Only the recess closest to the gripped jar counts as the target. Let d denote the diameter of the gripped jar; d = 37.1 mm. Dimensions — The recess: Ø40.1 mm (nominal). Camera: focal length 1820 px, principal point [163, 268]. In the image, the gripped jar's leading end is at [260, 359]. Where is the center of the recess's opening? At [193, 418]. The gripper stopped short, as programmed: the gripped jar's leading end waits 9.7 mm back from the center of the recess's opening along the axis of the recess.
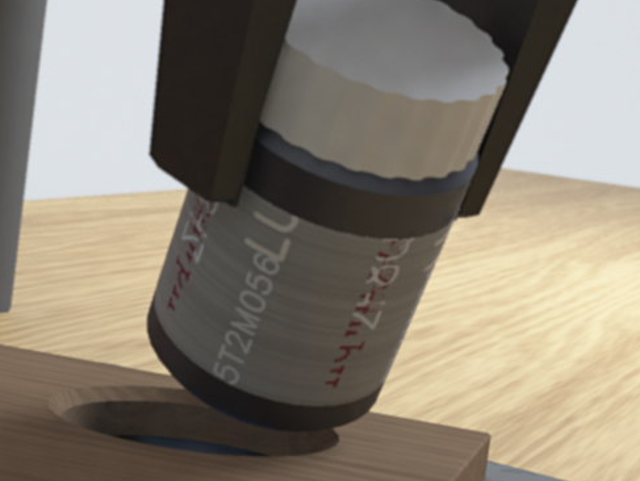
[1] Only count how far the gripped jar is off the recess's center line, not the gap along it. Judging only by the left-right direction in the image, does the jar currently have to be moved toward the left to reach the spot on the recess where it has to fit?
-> Yes
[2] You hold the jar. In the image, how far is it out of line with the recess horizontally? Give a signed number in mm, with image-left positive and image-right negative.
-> -8.9 mm
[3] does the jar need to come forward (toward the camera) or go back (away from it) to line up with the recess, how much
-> forward, 3.6 mm
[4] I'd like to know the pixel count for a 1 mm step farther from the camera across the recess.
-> 1.4
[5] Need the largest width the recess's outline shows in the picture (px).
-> 266 px
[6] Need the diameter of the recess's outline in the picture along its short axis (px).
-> 55 px
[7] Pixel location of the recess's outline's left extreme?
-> [62, 401]
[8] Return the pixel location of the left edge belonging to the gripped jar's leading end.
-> [156, 329]
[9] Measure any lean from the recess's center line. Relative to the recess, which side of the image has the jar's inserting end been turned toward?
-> Left
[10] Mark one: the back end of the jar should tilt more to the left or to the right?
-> left
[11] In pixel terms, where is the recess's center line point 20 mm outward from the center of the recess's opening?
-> [210, 288]
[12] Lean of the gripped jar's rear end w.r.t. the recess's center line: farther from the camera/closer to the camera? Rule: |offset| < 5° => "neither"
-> closer
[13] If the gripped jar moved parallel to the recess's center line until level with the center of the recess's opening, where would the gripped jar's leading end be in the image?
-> [252, 421]
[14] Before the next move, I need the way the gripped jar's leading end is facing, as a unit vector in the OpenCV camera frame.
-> [-0.26, 0.80, 0.54]
